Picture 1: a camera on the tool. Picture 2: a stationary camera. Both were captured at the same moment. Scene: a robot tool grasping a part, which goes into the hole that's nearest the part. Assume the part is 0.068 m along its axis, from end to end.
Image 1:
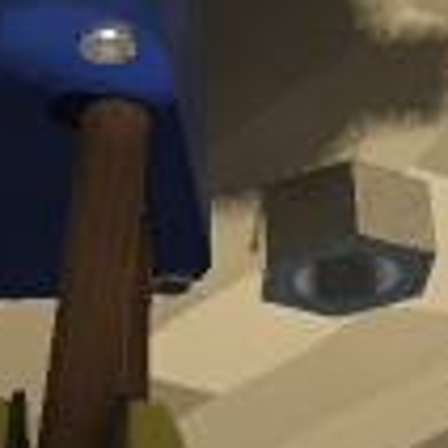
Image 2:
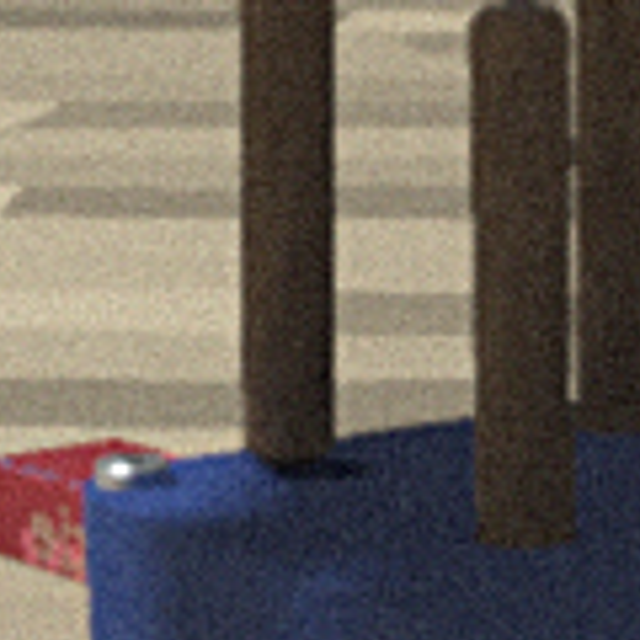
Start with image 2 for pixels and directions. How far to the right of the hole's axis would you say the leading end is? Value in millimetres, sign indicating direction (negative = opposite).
-2
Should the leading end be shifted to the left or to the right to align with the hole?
Right
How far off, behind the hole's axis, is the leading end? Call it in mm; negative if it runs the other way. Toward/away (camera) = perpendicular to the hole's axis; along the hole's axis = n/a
3
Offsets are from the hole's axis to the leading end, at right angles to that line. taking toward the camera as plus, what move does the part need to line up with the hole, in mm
+3 mm
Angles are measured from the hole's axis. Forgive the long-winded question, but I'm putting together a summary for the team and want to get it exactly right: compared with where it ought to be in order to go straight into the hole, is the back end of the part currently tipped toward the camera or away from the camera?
Toward
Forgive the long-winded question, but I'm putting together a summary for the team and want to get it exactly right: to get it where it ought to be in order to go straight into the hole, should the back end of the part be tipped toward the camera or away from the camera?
Away
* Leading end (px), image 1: (117, 109)
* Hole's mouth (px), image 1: (85, 112)
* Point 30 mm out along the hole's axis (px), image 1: (74, 363)
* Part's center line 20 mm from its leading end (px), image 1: (97, 272)
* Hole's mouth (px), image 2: (321, 469)
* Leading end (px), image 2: (288, 458)
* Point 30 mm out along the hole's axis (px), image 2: (308, 52)
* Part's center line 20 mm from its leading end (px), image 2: (288, 188)
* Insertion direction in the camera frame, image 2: [0.00, 0.91, 0.42]
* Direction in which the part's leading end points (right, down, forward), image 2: [-0.03, 0.88, 0.47]
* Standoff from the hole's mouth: 0 mm
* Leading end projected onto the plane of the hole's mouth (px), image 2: (288, 462)
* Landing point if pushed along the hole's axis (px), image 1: (117, 106)
